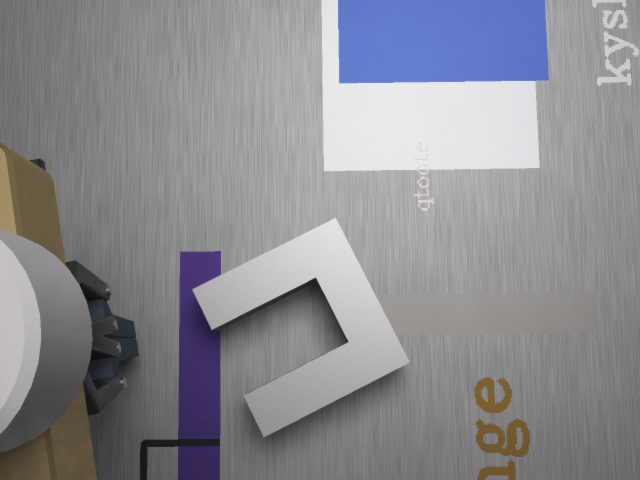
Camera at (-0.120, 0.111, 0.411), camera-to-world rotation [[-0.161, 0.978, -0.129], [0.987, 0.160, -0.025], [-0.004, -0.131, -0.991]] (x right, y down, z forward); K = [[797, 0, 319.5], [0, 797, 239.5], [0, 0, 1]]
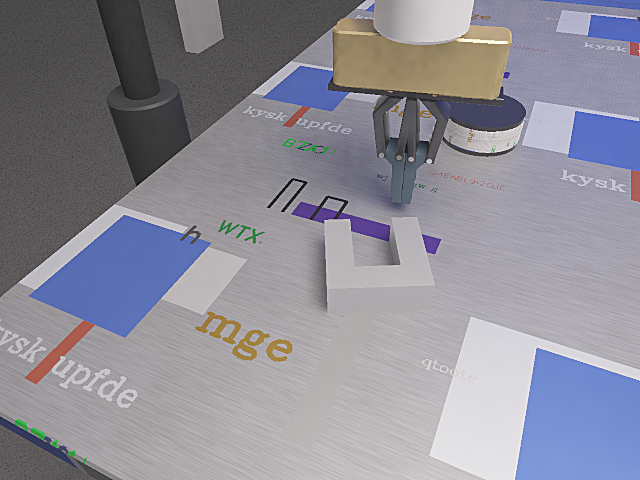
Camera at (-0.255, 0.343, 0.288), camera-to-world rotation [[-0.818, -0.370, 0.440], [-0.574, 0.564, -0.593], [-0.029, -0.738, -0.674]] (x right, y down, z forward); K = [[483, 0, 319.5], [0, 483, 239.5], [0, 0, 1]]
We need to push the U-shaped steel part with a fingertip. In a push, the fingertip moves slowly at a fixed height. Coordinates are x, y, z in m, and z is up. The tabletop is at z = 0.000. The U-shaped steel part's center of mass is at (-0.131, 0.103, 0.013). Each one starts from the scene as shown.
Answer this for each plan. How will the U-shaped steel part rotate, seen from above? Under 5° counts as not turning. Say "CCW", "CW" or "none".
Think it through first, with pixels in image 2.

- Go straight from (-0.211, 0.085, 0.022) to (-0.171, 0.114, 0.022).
Center of mass: (375, 266)
Path: (484, 287) to (415, 289)
Looking along the push, its line passes 0.033 m left of the center of mass.
Pushing on the left turns it clockwise.
Answer: CW

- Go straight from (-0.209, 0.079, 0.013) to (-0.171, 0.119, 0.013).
Center of mass: (375, 266)
Path: (481, 288) to (411, 301)
Looking along the push, its line passes 0.040 m left of the center of mass.
Pushing on the left turns it clockwise.
Answer: CW

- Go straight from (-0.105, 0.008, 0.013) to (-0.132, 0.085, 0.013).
Center of mass: (375, 266)
Path: (402, 195) to (388, 254)
Looking along the push, its line passes 0.008 m left of the center of mass.
Pushing on the left turns it clockwise.
Answer: CW

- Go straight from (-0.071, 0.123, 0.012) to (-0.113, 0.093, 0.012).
Center of mass: (375, 266)
Path: (299, 253) to (362, 251)
Looking along the push, its line passes 0.019 m left of the center of mass.
Pushing on the left turns it clockwise.
Answer: CW

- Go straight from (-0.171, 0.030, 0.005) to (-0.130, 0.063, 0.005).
Center of mass: (375, 266)
Path: (458, 241) to (397, 245)
Looking along the push, its line passes 0.032 m right of the center of mass.
Pushing on the right turns it counterclockwise.
Answer: CCW

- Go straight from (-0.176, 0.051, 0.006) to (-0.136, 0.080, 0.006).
Center of mass: (375, 266)
Path: (453, 257) to (393, 259)
Looking along the push, its line passes 0.016 m right of the center of mass.
Pushing on the right turns it counterclockwise.
Answer: CCW

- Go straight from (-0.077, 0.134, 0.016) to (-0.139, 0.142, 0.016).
Center of mass: (375, 266)
Path: (297, 261) to (357, 300)
Looking along the push, its line passes 0.038 m right of the center of mass.
Pushing on the right turns it counterclockwise.
Answer: CCW

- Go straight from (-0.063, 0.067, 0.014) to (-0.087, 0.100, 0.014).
Center of mass: (375, 266)
Path: (329, 212) to (330, 243)
Looking along the push, its line passes 0.034 m right of the center of mass.
Pushing on the right turns it counterclockwise.
Answer: CCW
